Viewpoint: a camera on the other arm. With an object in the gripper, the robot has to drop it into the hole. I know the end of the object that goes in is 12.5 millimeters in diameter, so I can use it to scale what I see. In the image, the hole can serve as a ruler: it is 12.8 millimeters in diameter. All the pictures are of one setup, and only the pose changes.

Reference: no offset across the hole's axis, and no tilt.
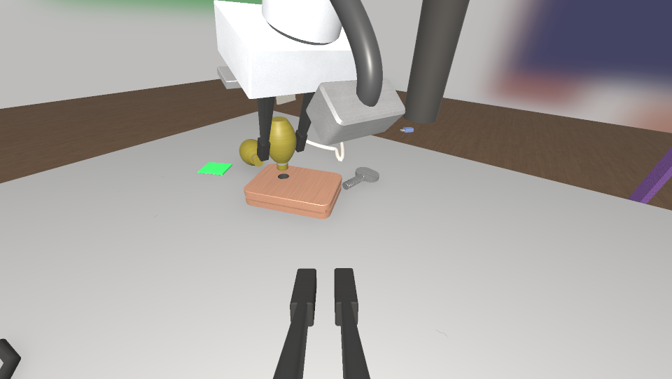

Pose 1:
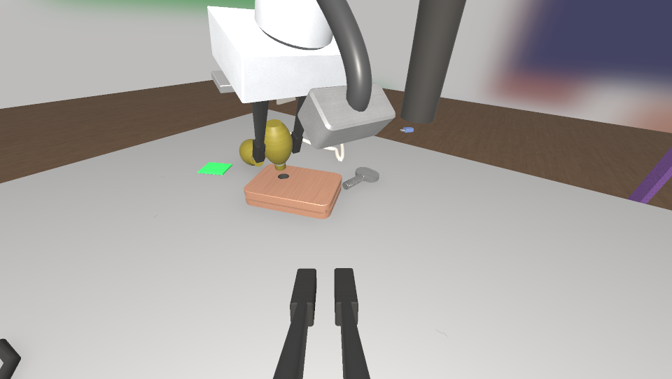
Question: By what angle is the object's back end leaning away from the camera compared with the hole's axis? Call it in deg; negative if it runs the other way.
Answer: -10
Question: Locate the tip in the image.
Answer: [280, 167]
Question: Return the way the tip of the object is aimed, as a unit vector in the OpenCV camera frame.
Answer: [-0.03, 0.73, 0.68]

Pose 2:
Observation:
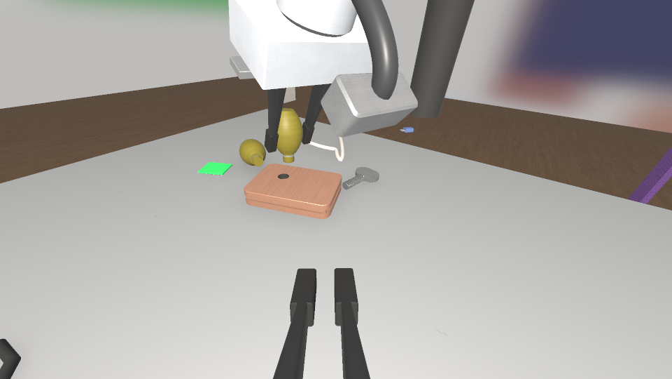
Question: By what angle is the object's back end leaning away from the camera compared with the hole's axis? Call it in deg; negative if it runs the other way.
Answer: 5
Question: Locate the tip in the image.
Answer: [288, 161]
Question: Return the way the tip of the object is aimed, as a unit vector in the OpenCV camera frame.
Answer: [-0.03, 0.88, 0.48]

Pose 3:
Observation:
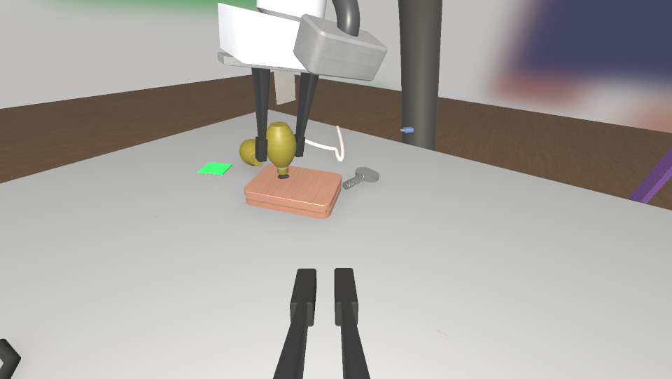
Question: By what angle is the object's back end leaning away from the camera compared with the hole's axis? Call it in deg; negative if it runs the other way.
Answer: 0
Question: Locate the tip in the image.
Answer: [283, 172]
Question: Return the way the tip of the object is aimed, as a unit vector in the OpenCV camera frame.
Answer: [-0.03, 0.84, 0.55]

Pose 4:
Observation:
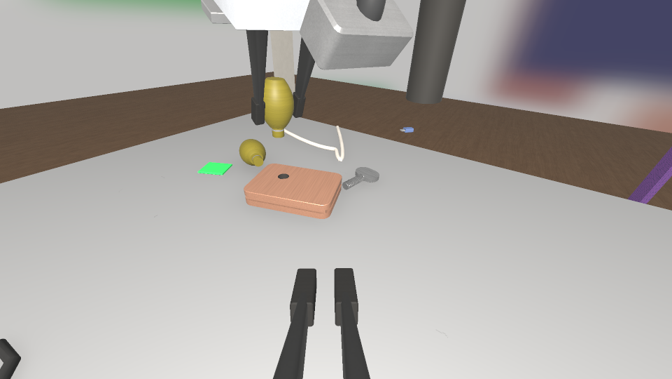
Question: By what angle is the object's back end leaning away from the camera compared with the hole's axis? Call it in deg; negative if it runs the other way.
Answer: -1
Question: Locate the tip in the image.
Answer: [278, 135]
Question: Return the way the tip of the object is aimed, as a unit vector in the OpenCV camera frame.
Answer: [-0.08, 0.83, 0.55]

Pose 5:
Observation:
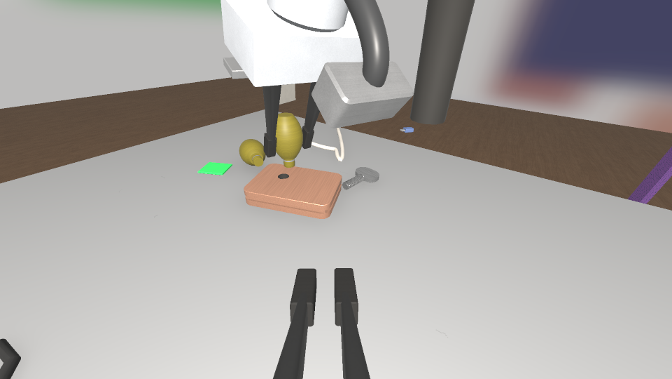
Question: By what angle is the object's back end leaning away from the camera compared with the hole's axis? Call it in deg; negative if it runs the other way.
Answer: 2
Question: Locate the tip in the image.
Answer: [289, 165]
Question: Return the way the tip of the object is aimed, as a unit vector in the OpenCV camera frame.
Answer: [-0.01, 0.86, 0.51]

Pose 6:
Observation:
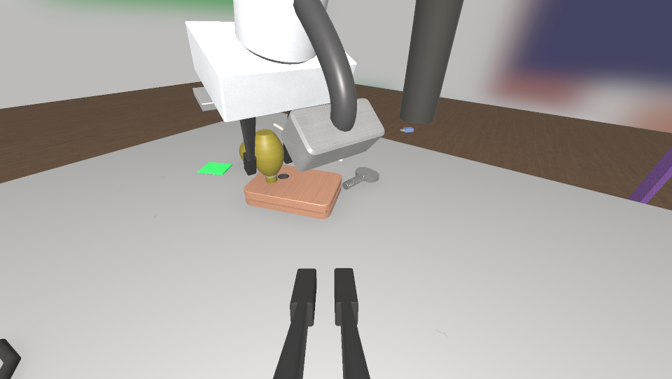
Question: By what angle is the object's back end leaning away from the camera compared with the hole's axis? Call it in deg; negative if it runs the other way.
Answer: -1
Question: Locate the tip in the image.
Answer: [271, 180]
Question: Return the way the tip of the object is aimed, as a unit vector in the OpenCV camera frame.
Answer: [-0.01, 0.83, 0.56]
